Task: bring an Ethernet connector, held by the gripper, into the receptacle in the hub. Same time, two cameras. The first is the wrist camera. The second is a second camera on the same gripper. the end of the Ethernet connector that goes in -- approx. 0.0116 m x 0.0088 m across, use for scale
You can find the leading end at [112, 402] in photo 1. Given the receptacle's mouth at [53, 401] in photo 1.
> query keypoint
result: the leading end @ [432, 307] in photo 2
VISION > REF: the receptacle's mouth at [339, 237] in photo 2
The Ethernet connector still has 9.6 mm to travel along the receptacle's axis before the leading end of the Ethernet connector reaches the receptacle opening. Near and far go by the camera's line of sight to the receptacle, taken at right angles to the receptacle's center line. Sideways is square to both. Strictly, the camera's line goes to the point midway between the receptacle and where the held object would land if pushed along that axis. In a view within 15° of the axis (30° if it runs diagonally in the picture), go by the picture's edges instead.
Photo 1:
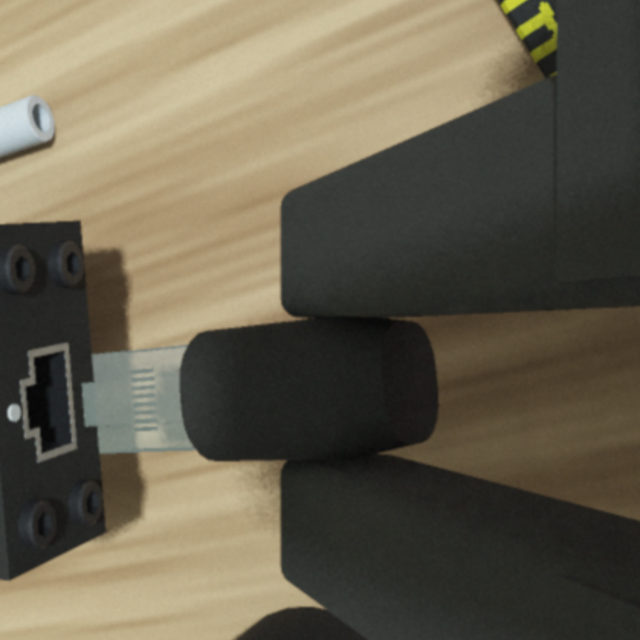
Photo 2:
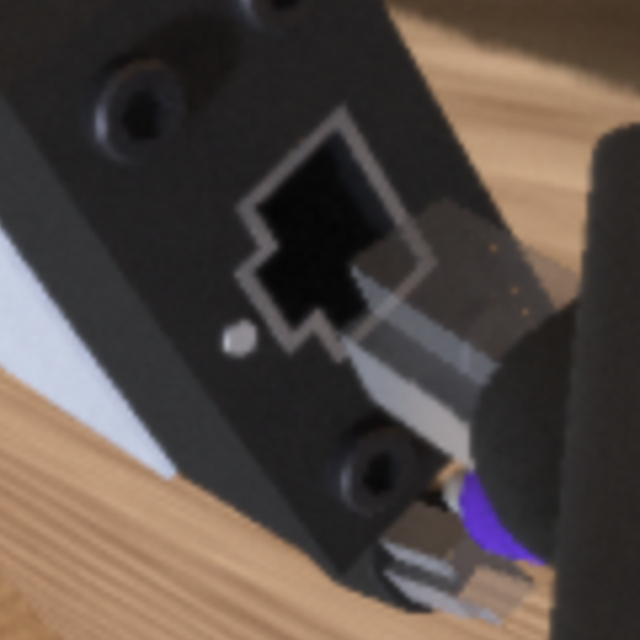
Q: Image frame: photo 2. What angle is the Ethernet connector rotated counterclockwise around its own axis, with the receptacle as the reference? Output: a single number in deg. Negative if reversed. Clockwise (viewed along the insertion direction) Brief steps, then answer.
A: Across its leading end, its midline runs from [368, 352] to [494, 263]
Matched to the receptacle, that would run from [372, 358] to [491, 256]
So it's rolled about 6° clockwise
Answer: -6
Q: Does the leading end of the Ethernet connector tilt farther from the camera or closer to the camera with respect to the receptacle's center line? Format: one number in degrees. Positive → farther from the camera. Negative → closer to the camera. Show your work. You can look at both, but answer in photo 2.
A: If it were straight, the Ethernet connector would be seen about 47° from end-on
It's seen about 40° from end-on
Its back end leans 47 - 40 = 7° closer to the camera, so its leading end points farther from the camera
Answer: 7
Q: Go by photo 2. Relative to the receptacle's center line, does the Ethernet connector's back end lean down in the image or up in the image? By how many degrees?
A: Down, 5°
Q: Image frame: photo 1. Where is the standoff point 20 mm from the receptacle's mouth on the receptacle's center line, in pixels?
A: [196, 402]
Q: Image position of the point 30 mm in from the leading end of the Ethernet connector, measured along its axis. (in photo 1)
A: [338, 387]
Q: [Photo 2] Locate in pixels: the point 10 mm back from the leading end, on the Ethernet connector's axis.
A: [538, 375]
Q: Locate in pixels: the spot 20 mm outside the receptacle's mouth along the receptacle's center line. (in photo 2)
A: [586, 353]
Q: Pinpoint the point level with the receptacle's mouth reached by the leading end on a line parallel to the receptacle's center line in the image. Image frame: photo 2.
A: [320, 252]
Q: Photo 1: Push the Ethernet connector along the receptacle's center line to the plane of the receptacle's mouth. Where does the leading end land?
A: [46, 401]
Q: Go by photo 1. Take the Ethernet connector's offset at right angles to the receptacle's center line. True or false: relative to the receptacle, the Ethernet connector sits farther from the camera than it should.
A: False
